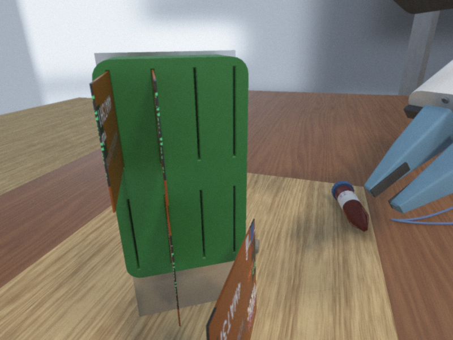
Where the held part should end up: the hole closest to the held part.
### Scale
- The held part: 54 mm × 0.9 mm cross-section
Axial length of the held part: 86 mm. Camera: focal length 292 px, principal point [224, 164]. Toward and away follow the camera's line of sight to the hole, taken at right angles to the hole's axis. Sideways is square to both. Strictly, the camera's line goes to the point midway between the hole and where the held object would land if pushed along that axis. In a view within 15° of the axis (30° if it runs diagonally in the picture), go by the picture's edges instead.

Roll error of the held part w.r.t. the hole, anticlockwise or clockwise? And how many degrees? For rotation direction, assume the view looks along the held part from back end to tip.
anticlockwise, 1°

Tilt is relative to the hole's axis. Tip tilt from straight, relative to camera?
24° away from the camera.

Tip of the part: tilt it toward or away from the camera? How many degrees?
Toward, 24°

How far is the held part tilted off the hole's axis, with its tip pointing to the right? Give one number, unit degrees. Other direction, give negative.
20
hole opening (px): [234, 221]
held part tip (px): [255, 265]
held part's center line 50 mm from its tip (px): [237, 326]
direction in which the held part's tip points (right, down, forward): [0.24, -0.15, 0.96]
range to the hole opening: 20.9 cm
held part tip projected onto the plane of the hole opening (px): [232, 220]
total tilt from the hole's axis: 31°
